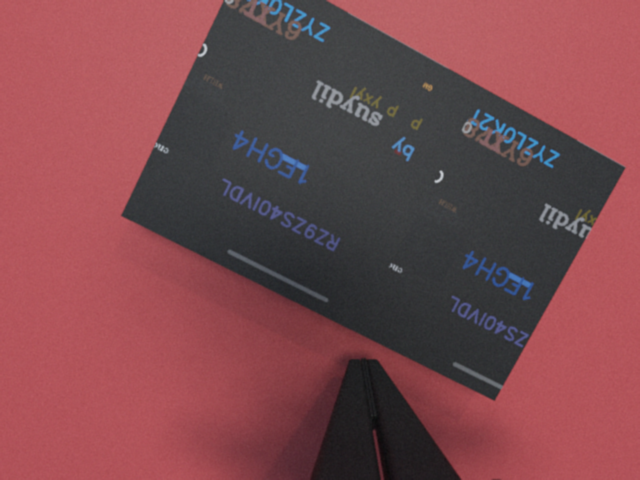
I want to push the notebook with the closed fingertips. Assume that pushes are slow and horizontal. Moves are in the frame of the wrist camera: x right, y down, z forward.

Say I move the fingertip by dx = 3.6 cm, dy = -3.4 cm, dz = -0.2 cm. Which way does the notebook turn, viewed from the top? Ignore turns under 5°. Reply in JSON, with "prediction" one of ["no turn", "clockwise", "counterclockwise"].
{"prediction": "counterclockwise"}

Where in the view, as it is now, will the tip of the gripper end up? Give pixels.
(472, 264)

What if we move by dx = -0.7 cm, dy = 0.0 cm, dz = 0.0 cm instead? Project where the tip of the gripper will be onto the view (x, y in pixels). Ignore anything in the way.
(340, 364)

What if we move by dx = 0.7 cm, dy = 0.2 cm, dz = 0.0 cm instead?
(383, 371)

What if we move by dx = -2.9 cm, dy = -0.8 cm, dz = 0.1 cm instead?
(275, 339)

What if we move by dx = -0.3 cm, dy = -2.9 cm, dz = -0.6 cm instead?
(355, 280)

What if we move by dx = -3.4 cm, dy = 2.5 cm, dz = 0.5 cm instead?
(263, 430)

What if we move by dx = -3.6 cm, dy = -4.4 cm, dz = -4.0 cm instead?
(221, 230)
